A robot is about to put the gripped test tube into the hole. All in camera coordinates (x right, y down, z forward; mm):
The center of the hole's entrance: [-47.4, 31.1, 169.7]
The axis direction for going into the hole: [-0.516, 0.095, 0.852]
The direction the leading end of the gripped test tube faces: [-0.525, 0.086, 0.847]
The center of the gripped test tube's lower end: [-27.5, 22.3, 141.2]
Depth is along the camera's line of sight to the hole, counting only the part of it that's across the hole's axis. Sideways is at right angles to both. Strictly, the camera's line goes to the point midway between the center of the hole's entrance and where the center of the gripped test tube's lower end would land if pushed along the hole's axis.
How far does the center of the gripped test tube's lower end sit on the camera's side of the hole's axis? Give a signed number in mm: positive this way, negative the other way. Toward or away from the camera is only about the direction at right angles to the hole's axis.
-1
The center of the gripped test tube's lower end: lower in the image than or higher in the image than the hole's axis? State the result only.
higher
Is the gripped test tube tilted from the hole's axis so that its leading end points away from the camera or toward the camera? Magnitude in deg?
0.7° toward
